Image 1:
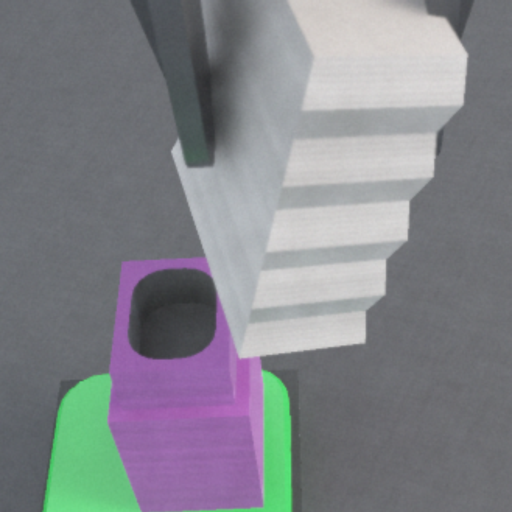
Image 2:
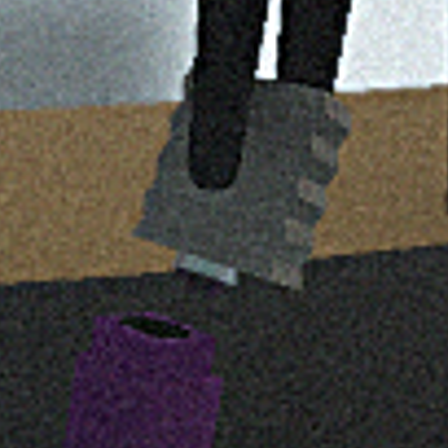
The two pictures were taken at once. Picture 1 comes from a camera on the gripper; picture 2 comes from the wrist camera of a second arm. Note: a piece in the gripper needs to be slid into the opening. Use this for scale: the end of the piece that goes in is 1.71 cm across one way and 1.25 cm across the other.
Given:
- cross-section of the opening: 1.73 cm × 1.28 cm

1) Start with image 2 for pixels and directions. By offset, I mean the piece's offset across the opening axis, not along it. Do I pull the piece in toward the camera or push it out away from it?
Pull it in toward the camera, 8.0 mm.

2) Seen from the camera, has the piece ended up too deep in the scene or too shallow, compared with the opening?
Too deep

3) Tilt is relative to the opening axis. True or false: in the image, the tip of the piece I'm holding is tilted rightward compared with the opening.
False

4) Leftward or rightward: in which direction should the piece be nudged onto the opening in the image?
Leftward

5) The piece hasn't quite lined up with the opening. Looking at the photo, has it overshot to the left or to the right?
It has overshot to the right.

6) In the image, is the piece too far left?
No

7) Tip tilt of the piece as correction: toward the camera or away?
As correction, the tip should be tilted 10° away from the camera.

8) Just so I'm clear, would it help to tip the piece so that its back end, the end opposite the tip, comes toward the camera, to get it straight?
Yes
